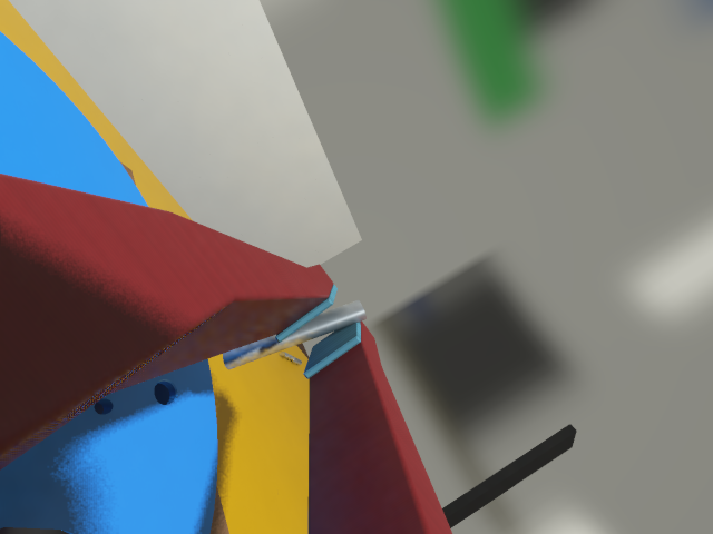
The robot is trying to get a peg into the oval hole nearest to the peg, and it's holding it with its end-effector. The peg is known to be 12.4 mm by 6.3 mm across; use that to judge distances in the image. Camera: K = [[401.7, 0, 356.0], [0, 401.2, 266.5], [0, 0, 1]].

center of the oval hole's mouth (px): (166, 392)
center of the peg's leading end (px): (228, 358)
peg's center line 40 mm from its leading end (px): (351, 313)
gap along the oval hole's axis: 22 mm
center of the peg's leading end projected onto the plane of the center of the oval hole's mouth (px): (159, 383)
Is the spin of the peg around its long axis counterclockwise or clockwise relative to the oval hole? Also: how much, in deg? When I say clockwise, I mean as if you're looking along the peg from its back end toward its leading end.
counterclockwise, 17 degrees
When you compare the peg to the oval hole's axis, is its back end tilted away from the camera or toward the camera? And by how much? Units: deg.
away, 4 degrees
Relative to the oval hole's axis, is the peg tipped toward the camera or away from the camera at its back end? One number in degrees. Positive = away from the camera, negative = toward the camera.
4
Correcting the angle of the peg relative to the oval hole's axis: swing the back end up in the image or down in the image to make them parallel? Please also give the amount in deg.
0 degrees
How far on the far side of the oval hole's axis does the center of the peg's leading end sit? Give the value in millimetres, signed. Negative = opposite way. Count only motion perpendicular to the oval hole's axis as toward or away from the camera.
-3
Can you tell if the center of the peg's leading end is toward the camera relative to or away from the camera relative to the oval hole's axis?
toward
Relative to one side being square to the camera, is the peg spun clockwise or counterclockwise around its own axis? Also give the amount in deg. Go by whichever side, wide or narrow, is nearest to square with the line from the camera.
counterclockwise, 12 degrees
